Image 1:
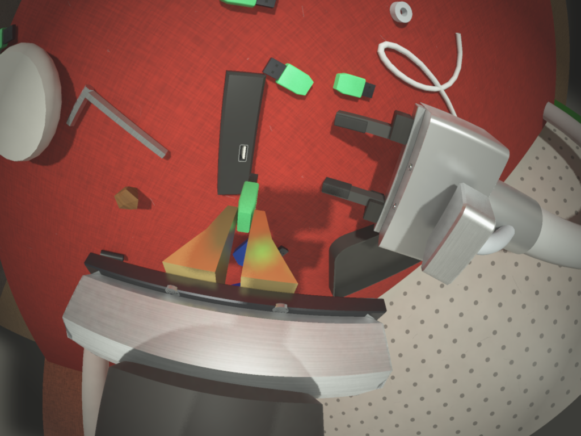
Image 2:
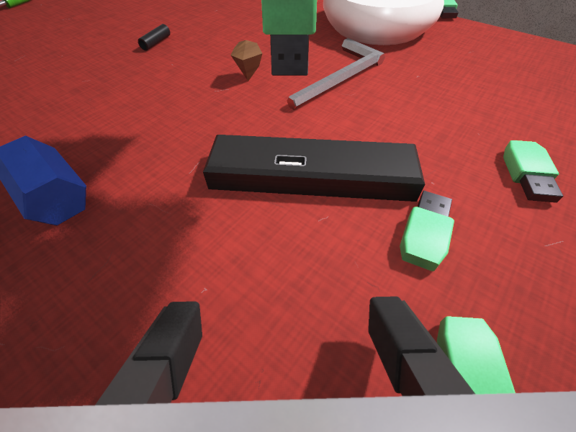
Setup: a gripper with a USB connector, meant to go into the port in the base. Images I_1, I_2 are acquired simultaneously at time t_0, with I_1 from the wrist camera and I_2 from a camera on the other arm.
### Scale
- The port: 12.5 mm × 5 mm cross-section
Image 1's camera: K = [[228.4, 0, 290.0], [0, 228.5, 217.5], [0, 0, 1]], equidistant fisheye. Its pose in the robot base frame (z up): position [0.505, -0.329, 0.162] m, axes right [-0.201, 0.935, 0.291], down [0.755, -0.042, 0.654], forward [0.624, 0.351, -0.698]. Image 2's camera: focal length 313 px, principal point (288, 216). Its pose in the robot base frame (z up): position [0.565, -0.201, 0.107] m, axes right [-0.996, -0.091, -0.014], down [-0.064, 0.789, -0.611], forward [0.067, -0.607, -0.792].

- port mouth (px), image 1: (243, 153)
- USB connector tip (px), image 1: (253, 182)
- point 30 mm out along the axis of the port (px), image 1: (249, 174)
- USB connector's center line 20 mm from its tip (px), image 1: (248, 203)
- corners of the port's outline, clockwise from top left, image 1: (240, 145), (247, 145), (245, 161), (238, 161)
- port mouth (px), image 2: (290, 160)
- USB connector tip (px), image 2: (290, 74)
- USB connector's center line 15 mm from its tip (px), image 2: (289, 22)
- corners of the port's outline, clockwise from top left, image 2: (276, 155), (305, 157), (304, 165), (275, 163)
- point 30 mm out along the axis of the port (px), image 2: (289, 98)
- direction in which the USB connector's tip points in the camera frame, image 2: [0.01, 0.82, 0.58]
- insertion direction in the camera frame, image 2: [0.01, 0.61, 0.79]
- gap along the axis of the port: 39.5 mm
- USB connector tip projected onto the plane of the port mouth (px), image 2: (290, 161)
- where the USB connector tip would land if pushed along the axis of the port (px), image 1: (244, 153)
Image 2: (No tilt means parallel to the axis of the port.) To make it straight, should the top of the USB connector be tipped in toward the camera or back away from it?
It should be tipped 17 degrees in toward the camera.
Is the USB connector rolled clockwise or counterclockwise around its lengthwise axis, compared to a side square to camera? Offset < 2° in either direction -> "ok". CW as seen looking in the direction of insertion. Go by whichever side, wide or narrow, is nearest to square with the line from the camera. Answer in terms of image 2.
clockwise
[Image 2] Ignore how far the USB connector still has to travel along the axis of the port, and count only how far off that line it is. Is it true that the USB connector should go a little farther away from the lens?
Yes
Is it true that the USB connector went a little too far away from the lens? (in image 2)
No
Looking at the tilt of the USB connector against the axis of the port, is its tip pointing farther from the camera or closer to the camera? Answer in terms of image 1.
farther
